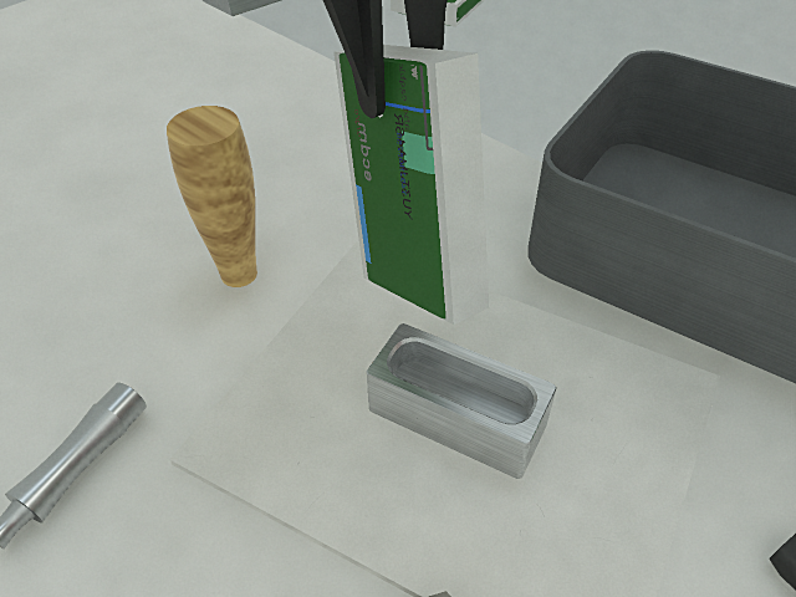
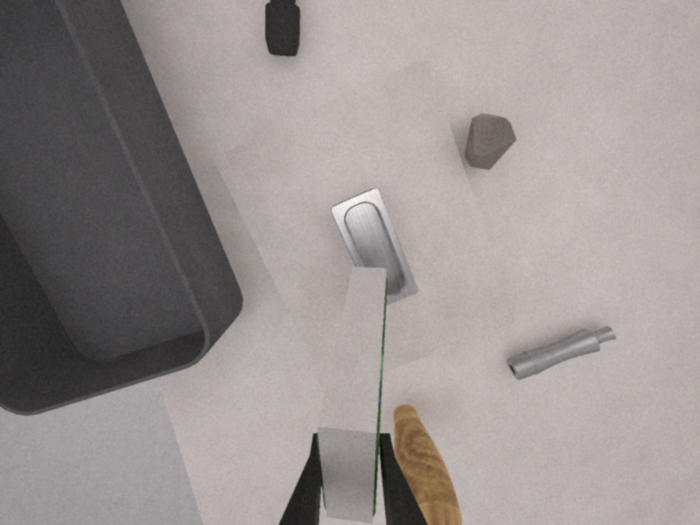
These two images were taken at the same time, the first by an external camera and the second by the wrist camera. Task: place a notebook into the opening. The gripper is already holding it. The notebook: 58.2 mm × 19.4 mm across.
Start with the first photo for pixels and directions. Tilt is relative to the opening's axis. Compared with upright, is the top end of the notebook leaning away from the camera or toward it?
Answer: away

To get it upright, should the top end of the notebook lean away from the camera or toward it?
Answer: toward

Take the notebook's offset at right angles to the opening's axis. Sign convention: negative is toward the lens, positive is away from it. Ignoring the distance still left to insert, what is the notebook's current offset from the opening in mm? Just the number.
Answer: 26.0

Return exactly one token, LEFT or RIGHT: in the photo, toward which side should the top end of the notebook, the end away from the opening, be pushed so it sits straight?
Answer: RIGHT

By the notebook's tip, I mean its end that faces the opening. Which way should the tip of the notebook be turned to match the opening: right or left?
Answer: Left

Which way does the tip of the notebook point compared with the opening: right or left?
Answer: Right

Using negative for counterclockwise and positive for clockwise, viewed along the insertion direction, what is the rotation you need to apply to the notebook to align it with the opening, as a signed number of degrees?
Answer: -23°

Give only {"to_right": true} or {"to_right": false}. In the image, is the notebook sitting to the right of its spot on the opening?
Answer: {"to_right": false}

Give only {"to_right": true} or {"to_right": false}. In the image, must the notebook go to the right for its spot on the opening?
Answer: {"to_right": true}
